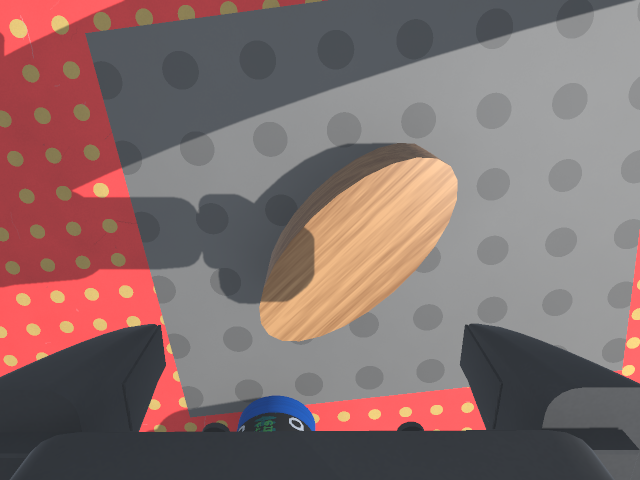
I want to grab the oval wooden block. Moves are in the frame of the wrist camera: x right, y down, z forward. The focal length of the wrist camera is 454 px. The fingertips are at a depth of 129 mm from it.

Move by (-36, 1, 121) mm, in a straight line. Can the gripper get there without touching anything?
No

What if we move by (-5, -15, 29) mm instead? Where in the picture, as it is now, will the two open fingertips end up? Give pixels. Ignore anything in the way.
(178, 282) and (422, 282)

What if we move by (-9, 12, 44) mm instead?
(180, 349) and (403, 349)
